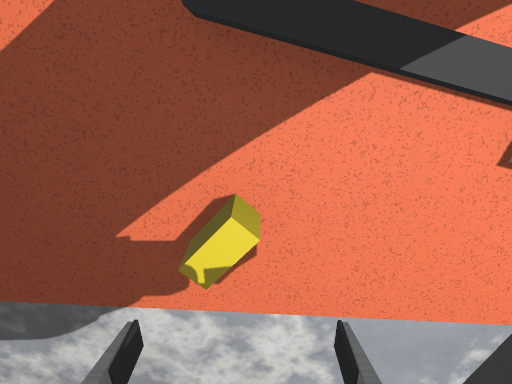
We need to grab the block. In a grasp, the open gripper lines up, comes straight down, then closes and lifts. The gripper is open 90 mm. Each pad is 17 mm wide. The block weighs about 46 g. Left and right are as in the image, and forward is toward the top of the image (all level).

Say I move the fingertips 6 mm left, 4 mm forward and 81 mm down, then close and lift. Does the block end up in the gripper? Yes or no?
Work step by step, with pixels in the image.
Open fingertips: (175, 234) and (298, 234)
Their height above the table: 15 mm
Way in: clear.
The fingers overlap it by 23 mm from their tips.
Width at the pads: 40 mm
Once gripped, the pads press on it head-on.
Weight: about 46 g
Center of mass: (221, 239), 2 mm horizontally from the middle of where it's gripped
The pads can hold that.
Answer: Yes
